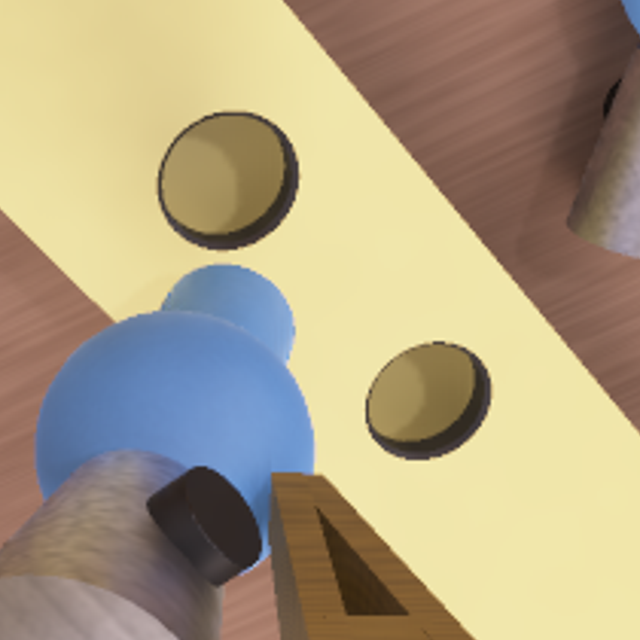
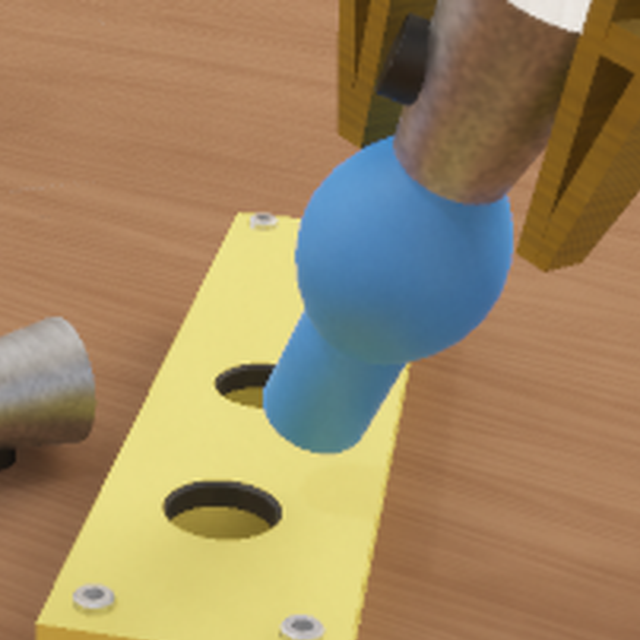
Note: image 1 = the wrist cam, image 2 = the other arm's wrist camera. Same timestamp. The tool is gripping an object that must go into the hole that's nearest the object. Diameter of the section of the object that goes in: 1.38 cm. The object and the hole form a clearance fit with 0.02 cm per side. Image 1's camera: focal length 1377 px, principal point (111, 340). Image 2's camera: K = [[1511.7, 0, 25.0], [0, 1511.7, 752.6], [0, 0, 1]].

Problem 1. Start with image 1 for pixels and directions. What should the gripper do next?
Tilt the object's back end 23° right, pivoting on its tip. Move the object 2.2 mm right and 11.5 mm up in the image. Then slide it straight in.

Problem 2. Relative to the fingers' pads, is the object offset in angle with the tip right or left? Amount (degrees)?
14° right
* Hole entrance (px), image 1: (228, 182)
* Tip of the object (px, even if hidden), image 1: (228, 324)
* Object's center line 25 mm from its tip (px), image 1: (176, 443)
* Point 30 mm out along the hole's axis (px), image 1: (309, 286)
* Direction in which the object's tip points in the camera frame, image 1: [0.25, -0.42, 0.87]
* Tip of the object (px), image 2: (312, 415)
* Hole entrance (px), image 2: (222, 508)
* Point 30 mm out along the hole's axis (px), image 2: (242, 281)
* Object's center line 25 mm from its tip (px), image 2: (397, 260)
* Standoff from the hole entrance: 11.0 mm
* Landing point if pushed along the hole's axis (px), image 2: (302, 491)
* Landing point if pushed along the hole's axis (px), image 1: (205, 285)
